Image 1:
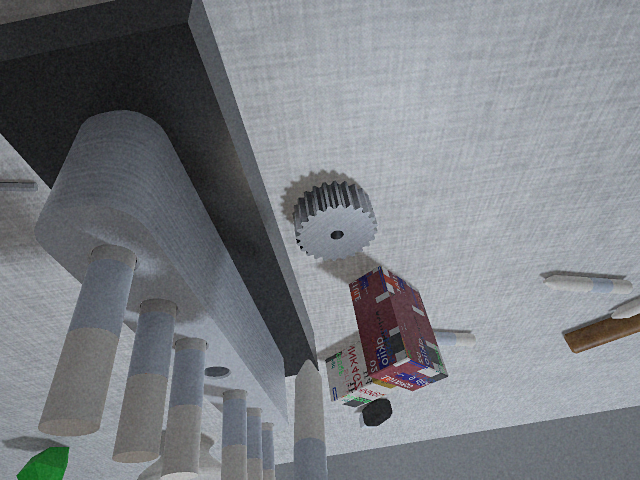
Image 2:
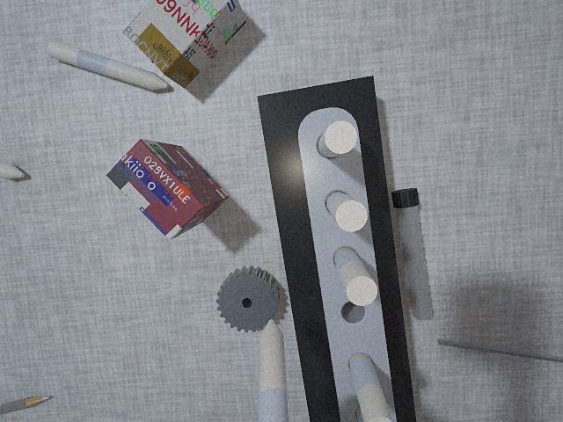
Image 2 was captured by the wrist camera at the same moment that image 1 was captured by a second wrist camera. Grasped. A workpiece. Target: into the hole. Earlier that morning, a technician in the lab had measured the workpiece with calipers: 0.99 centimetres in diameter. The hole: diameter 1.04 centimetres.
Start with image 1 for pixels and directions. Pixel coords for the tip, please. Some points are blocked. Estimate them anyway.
[308, 362]
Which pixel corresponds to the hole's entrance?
[215, 373]
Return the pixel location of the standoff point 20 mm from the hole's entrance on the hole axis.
[213, 427]
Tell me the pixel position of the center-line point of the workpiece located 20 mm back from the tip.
[309, 405]
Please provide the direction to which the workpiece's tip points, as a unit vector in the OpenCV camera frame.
[-0.04, -0.47, 0.88]
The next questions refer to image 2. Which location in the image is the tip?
[271, 321]
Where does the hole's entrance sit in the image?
[353, 312]
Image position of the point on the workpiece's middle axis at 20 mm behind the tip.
[272, 359]
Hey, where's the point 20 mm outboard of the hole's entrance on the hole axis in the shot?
[361, 334]
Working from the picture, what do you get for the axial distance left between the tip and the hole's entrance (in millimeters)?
2
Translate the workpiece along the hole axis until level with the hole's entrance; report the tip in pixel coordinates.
[271, 319]
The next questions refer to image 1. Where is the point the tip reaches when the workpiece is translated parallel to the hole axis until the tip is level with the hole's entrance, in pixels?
[307, 357]
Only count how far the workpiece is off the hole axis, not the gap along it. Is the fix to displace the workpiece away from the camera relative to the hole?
Yes
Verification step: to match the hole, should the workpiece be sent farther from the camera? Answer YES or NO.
YES
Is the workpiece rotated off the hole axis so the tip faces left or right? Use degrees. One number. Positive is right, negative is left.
7
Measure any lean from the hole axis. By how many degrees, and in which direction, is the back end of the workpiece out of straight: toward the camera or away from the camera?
21°, toward the camera
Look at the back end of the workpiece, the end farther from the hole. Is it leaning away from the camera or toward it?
Toward it
